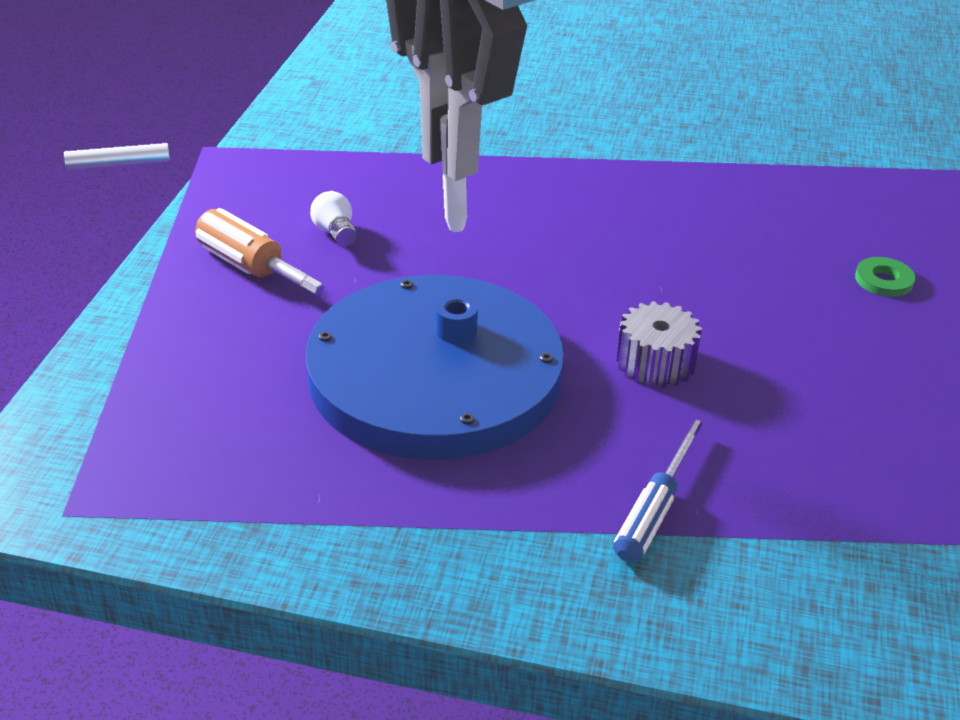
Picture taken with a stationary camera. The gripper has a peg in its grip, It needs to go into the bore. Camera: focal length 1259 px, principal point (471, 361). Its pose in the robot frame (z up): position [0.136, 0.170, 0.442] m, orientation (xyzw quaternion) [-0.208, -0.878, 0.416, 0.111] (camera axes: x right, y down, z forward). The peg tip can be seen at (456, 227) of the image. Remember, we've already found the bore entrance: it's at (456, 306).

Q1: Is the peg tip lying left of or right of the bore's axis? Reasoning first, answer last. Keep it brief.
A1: Tip at (456, 227), bore at (456, 306)
Gap along the axis ≈ 43.3 mm
Pushed straight in, it lands at (455, 307)
Its miss has a component of 1.6 px left
Scale that way ≈ 2.2 px/mm
Offset = 1.6 / 2.2 = 0.7 mm
Final answer: left

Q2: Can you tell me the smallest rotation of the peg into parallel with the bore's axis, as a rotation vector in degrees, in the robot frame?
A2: [1, -4, 0]

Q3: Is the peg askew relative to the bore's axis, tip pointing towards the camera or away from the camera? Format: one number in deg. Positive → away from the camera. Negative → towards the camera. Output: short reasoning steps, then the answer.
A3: If it were straight, the peg would be seen about 57° from end-on
It's seen about 55° from end-on
Its top leans 57 - 55 = 2° towards the camera, so its tip points away from the camera
Final answer: 2

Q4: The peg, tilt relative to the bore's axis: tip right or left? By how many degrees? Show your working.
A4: Tip at (456, 227)
20 mm back along its center line: (454, 188)
If it were straight, that would be at (457, 187)
The difference has a component of 2.4 px left
At about 2.36 px/mm, that's 2.4 / 2.36 = 1.0 mm
Its top leans asin(1.0 / 20) = 3° that way, so its tip points right
Final answer: right, 3 degrees

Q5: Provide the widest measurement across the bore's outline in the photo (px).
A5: 21 px

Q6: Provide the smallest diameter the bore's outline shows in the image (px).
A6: 13 px

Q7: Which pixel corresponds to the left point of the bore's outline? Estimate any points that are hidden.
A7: (446, 306)

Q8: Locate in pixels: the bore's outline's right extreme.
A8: (467, 306)

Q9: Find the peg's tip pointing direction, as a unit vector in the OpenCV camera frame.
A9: [0.03, 0.75, 0.66]

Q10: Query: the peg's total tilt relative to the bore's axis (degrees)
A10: 4 degrees
